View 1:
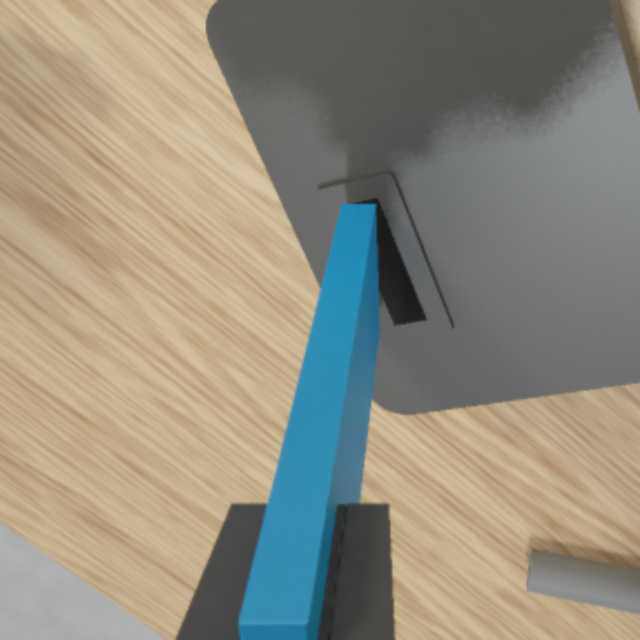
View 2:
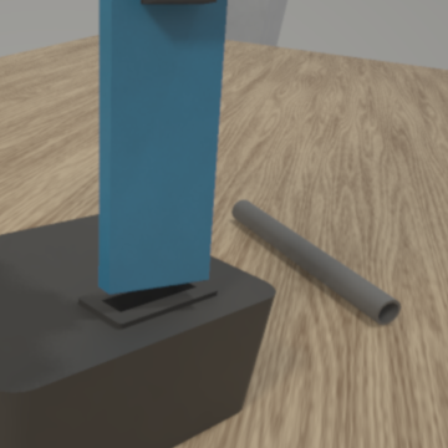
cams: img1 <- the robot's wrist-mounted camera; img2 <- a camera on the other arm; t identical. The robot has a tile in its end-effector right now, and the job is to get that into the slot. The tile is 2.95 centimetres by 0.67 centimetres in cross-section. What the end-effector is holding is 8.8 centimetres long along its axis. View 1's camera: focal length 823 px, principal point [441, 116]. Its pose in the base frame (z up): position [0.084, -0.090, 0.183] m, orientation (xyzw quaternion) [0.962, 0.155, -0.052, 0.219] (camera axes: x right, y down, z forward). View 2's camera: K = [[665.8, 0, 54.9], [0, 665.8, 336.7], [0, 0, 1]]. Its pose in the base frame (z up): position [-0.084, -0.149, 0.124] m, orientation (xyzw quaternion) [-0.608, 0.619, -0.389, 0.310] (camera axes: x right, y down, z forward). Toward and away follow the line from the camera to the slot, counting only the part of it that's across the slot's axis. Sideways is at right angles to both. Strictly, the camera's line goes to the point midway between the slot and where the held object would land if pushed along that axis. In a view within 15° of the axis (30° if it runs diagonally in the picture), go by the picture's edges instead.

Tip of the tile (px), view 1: [361, 268]
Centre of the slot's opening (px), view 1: [386, 264]
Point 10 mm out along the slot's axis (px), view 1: [374, 293]
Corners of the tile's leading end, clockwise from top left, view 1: [341, 203], [375, 203], [379, 330], [347, 330]
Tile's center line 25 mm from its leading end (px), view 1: [348, 345]
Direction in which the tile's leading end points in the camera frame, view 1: [0.00, -0.36, 0.93]
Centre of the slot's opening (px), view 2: [150, 293]
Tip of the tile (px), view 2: [154, 283]
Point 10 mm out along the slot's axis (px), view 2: [156, 260]
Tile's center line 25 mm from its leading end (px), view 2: [157, 189]
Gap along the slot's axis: 5.1 mm
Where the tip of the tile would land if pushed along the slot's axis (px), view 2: [151, 300]
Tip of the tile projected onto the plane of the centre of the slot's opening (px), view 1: [367, 254]

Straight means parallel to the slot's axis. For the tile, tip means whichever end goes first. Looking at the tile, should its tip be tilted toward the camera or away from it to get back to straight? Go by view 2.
away

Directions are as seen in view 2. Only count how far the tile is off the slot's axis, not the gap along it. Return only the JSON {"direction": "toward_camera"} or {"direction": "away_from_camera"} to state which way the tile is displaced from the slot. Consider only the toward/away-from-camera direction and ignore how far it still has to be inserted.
{"direction": "toward_camera"}

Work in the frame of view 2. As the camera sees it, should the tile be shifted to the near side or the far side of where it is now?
the far side

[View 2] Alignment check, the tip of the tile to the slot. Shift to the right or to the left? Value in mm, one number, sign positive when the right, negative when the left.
-0.5

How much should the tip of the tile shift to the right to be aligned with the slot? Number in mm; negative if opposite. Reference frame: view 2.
-0.5

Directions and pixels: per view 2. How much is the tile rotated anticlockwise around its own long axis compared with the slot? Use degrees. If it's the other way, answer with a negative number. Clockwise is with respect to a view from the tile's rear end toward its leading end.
-19

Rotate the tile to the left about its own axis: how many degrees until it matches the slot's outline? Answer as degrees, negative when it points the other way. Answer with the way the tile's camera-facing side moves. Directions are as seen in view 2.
-19

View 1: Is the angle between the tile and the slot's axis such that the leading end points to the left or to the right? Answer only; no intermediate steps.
Left

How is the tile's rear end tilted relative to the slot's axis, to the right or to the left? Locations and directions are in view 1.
Right

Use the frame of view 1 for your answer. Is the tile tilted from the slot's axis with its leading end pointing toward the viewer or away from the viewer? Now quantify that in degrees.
Away, 7°

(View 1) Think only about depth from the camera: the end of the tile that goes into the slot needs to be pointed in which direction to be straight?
Toward the camera
